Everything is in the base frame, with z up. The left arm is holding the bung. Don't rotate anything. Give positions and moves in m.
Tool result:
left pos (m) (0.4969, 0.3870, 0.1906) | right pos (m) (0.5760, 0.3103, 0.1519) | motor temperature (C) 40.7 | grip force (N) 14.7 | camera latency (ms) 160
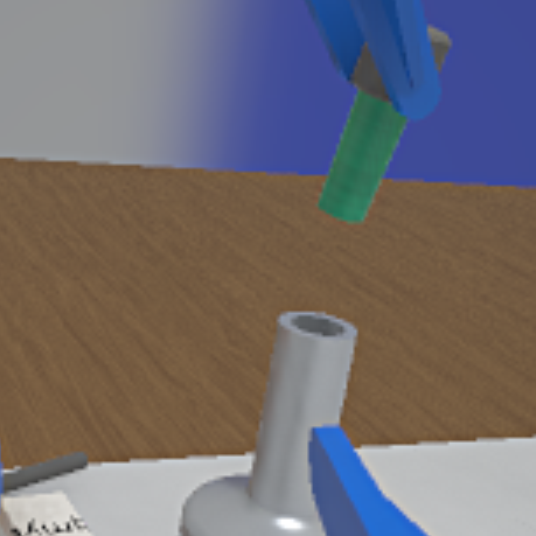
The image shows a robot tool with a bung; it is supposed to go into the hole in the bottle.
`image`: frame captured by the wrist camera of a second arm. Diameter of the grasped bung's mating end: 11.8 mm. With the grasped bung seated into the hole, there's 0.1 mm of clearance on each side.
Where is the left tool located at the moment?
(0.4969, 0.3870, 0.1906)
